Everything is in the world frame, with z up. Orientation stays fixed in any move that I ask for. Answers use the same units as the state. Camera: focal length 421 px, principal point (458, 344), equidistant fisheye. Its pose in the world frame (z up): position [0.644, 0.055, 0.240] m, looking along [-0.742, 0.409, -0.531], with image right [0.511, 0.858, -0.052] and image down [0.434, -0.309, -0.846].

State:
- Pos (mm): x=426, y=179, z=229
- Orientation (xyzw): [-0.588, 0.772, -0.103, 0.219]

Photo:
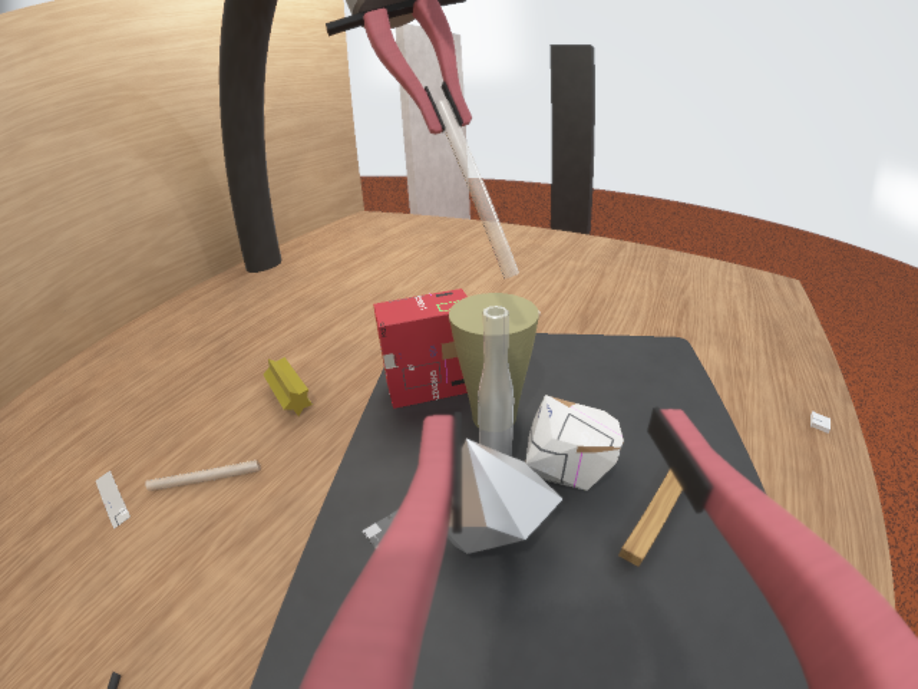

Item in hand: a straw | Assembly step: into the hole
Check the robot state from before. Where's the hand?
x=426, y=179, z=229

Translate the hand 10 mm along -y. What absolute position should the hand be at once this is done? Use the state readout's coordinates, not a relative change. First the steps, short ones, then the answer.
Now at x=426, y=179, z=229
Move by x=0, y=-10, z=0
x: 426 + 0 = 426
y: 179 - 10 = 169
z: 229 + 0 = 229
Final answer: x=426, y=169, z=229
